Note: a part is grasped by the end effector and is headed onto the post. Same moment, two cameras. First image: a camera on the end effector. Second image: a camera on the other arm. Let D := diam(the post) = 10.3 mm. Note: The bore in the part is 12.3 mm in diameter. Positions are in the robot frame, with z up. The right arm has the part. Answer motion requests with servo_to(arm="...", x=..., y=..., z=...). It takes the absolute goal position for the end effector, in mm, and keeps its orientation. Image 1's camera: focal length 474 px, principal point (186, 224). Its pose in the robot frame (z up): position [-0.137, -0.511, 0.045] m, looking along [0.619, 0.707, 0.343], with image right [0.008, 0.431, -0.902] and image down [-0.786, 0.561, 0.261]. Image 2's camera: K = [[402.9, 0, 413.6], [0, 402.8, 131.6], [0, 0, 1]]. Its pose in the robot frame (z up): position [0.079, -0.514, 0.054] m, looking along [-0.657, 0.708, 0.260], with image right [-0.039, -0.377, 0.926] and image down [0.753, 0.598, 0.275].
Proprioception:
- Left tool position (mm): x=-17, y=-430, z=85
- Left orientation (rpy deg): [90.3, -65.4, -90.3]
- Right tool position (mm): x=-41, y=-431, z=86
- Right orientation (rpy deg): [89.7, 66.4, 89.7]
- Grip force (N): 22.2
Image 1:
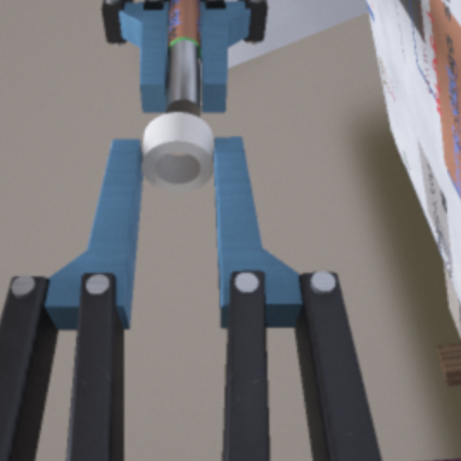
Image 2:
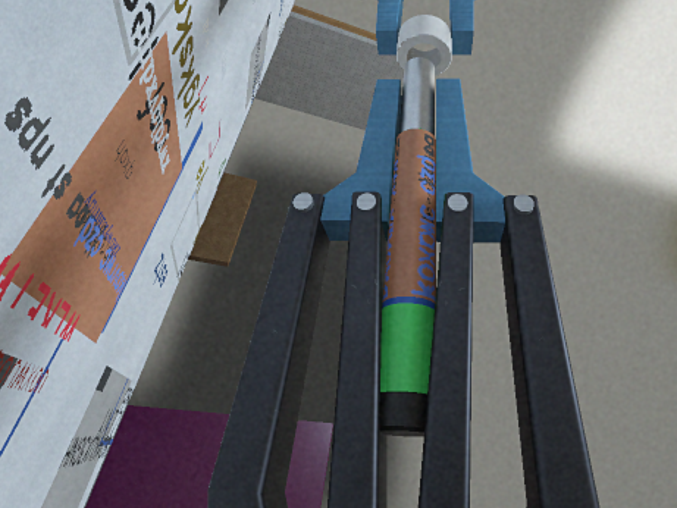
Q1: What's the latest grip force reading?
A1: 22.2 N

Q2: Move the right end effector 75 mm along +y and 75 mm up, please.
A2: servo_to(arm="right", x=-41, y=-356, z=161)

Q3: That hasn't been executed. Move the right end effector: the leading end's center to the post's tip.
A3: servo_to(arm="right", x=-32, y=-432, z=84)
